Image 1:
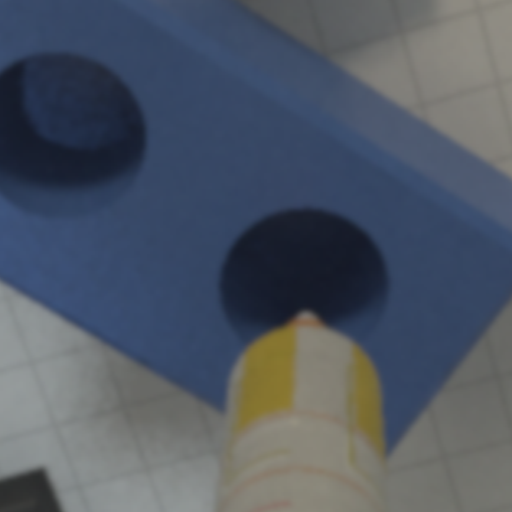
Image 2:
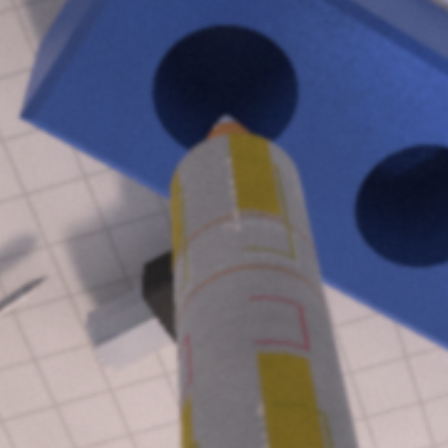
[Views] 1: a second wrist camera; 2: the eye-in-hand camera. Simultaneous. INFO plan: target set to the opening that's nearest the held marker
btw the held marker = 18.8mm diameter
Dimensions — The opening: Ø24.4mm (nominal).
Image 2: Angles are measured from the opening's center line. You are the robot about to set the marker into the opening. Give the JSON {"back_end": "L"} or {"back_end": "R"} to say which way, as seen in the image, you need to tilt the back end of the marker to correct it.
{"back_end": "L"}
